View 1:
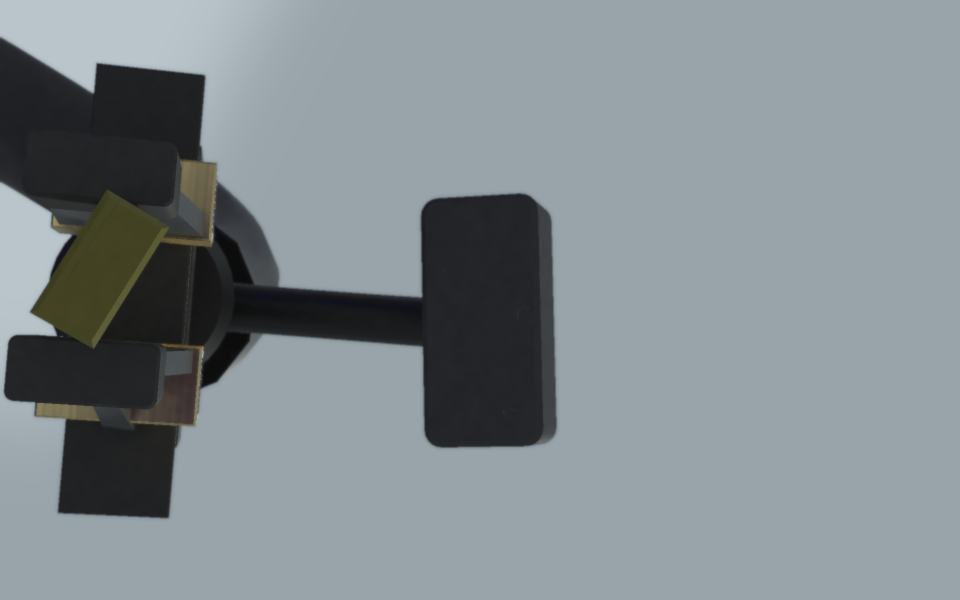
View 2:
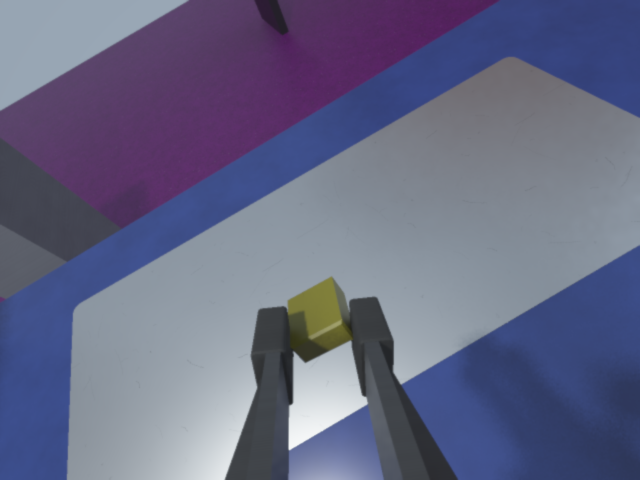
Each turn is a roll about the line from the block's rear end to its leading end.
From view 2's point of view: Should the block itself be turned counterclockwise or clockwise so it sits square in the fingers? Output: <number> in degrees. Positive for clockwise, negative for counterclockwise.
26
